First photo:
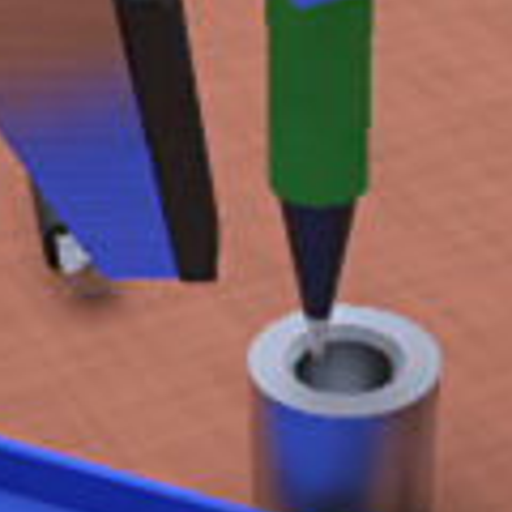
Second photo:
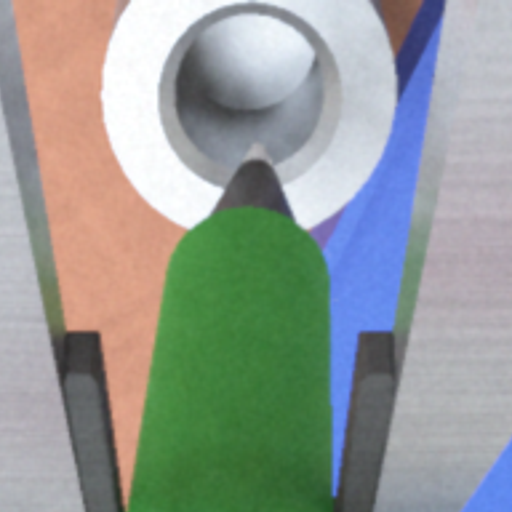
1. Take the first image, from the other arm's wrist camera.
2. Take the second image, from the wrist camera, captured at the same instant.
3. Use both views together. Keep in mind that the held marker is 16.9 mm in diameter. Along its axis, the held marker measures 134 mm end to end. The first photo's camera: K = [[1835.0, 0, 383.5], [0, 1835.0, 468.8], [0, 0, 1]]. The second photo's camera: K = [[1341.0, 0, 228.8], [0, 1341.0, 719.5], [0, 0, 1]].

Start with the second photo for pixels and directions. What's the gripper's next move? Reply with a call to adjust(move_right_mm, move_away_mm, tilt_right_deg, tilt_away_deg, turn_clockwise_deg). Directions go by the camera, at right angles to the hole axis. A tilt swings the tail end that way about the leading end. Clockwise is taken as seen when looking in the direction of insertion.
adjust(-0.8, -4.9, 3, 0, 0)
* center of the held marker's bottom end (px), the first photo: (317, 353)
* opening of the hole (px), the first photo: (344, 359)
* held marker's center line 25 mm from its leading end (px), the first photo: (318, 228)
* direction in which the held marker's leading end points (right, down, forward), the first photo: [-0.03, 0.81, 0.59]
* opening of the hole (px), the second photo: (249, 102)
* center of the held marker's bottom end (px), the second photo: (258, 150)
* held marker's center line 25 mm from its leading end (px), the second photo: (250, 247)
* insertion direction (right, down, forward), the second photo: [0.00, -0.71, 0.70]
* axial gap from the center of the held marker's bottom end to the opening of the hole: 1.9 mm
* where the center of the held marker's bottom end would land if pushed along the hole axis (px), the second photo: (257, 143)
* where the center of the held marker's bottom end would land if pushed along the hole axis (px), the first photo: (317, 362)
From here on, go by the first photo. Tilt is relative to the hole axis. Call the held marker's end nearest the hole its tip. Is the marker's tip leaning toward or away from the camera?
It's leaning toward the camera.
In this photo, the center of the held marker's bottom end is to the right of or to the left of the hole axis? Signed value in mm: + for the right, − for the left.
-4.8
